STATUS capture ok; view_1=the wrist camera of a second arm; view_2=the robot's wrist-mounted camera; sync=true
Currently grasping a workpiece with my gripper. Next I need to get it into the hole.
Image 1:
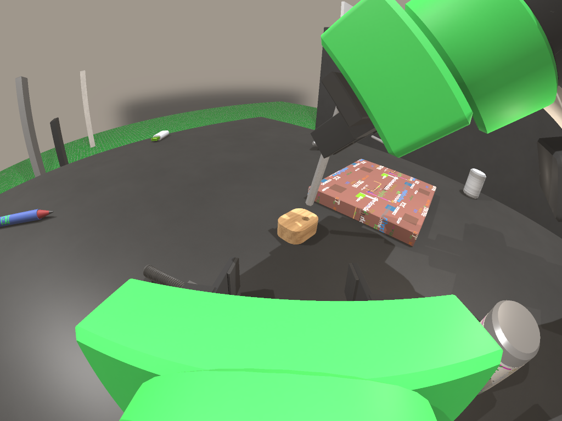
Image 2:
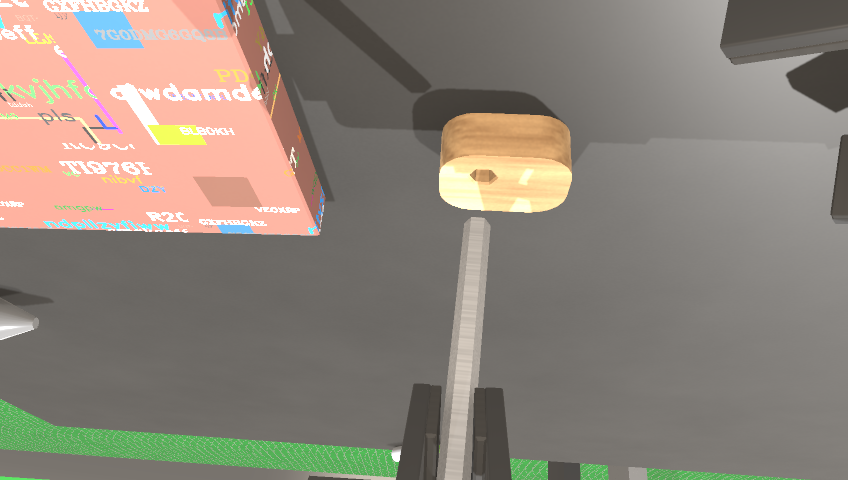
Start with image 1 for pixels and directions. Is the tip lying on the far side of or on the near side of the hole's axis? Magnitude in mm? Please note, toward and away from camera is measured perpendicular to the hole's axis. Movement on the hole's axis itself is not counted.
Far side, 0.5 mm

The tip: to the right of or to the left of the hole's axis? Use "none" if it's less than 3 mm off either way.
none

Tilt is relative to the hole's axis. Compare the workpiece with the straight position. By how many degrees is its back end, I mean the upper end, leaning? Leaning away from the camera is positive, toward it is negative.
-3°

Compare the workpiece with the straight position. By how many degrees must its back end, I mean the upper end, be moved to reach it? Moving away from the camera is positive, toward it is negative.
+3°

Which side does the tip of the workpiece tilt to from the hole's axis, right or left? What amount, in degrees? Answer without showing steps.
Left, 10 degrees

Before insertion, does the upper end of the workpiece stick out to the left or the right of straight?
right

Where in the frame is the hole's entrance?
x=306, y=218

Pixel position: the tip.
x=309, y=204

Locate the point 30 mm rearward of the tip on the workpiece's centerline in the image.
x=321, y=165

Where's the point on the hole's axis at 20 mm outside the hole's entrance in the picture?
x=309, y=193

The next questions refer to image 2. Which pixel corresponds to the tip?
x=477, y=223

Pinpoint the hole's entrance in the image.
x=482, y=177

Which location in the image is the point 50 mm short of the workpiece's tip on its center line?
x=455, y=460

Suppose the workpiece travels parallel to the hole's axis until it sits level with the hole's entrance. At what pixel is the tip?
x=479, y=176

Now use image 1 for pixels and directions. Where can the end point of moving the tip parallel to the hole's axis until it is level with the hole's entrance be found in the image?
x=307, y=218
